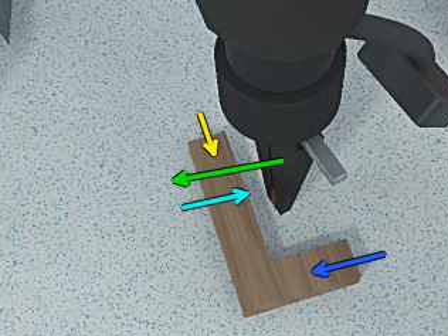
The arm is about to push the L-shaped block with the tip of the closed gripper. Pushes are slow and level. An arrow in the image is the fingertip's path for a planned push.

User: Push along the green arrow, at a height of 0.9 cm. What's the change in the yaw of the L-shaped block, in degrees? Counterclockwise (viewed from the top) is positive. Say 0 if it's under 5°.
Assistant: 30

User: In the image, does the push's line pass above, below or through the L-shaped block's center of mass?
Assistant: Above it

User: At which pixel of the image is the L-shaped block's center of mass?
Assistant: [256, 235]

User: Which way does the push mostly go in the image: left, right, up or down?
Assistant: left

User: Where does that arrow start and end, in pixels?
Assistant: From [282, 160] to [174, 180]
